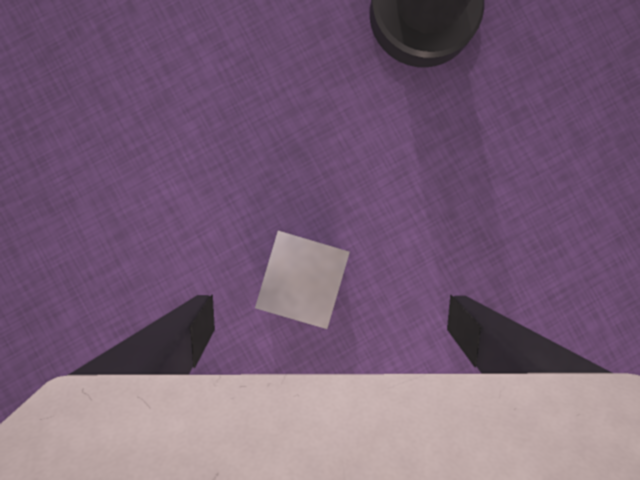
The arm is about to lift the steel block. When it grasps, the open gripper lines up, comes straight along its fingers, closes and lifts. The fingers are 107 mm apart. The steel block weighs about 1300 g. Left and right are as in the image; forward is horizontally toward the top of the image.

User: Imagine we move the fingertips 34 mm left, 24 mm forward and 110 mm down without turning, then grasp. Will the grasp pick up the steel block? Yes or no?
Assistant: Yes

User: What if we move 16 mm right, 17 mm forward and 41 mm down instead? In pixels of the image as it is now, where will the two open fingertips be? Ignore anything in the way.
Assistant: (261, 269) and (450, 270)

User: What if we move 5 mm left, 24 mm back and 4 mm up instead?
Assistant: (200, 367) and (441, 366)

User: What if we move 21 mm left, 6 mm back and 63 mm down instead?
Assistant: (205, 305) and (379, 305)

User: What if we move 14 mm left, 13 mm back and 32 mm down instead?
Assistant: (201, 327) and (400, 327)
